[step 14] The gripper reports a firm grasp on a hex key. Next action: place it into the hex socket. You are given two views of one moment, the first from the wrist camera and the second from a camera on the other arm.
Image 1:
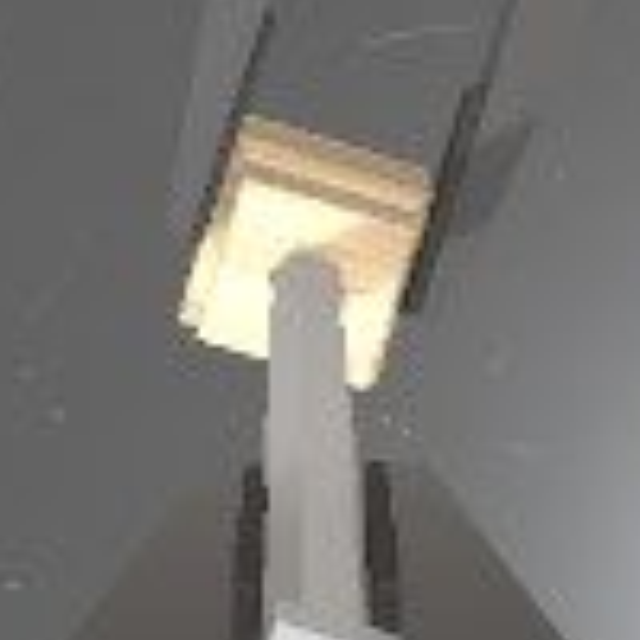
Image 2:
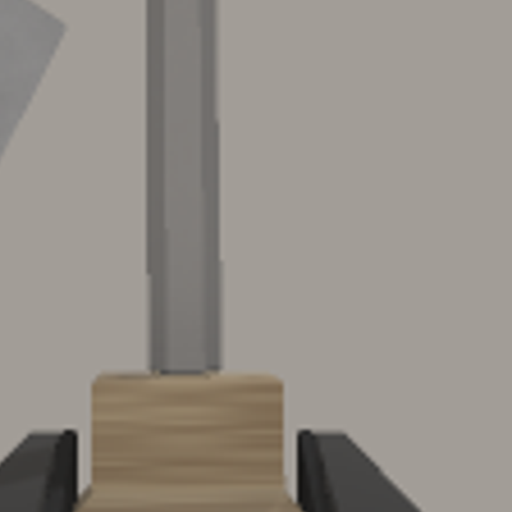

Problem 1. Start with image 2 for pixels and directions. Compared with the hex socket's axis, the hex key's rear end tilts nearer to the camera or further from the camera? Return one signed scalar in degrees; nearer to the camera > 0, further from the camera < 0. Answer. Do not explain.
0
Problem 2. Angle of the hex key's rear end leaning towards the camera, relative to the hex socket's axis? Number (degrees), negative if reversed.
0
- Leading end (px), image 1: (306, 287)
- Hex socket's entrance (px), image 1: (306, 285)
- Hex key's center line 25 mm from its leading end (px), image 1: (308, 367)
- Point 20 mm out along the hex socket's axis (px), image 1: (307, 347)
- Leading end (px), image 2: (185, 372)
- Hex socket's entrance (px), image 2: (185, 375)
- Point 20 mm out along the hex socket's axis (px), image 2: (183, 132)
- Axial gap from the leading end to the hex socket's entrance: 0.2 mm
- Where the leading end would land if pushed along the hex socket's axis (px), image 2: (185, 375)
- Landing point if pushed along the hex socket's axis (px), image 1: (306, 287)
